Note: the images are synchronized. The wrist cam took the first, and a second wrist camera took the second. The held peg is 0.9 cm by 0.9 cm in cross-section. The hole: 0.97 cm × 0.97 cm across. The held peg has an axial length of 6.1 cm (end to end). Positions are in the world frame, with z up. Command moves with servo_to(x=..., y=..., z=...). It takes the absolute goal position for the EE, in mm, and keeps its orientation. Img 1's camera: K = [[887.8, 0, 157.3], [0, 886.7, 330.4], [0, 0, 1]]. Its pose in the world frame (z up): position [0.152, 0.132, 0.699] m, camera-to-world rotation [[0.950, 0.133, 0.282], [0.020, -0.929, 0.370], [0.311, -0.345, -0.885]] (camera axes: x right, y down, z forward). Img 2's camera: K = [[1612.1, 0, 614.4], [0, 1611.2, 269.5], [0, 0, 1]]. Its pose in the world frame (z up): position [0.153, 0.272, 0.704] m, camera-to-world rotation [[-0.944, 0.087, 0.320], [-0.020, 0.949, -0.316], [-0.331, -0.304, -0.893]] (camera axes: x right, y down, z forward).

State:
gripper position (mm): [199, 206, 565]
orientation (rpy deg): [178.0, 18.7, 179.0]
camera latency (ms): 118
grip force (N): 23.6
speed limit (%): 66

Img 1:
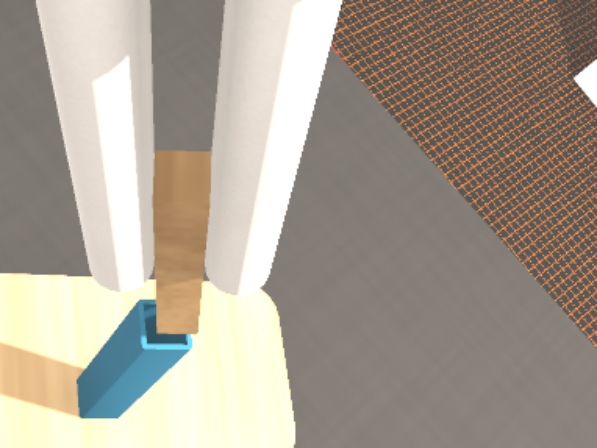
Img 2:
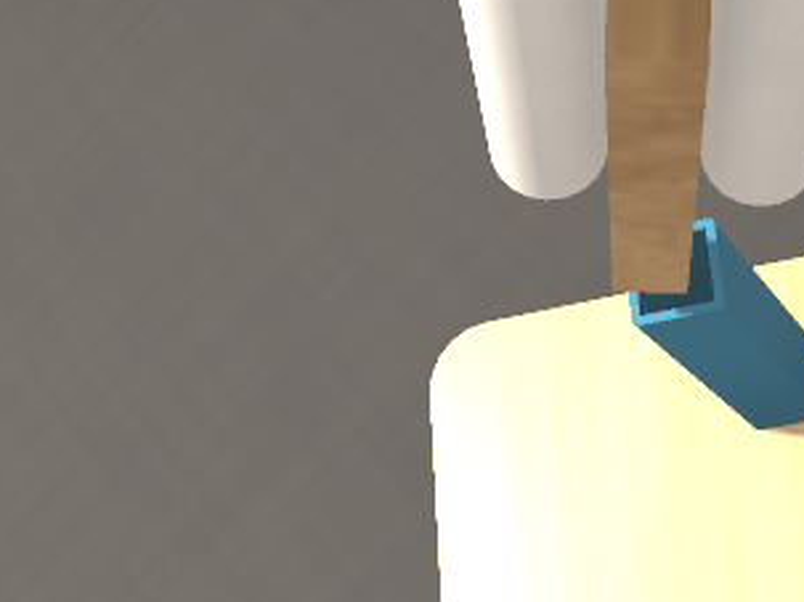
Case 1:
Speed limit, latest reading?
66%

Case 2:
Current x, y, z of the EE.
[199, 206, 565]
